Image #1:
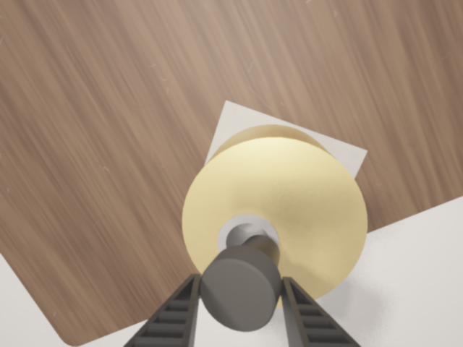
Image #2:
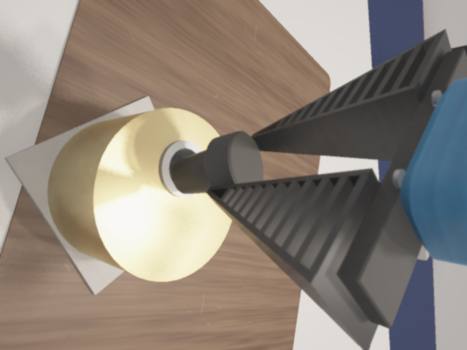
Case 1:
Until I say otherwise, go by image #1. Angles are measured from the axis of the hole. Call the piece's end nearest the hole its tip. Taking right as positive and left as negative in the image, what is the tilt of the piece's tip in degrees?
14°
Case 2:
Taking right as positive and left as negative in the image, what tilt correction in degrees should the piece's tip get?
-14°
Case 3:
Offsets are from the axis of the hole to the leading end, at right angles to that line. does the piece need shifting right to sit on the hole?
no
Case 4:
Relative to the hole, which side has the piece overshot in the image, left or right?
Right
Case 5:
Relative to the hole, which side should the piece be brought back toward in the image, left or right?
Left
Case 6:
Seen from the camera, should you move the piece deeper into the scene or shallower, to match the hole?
Shallower
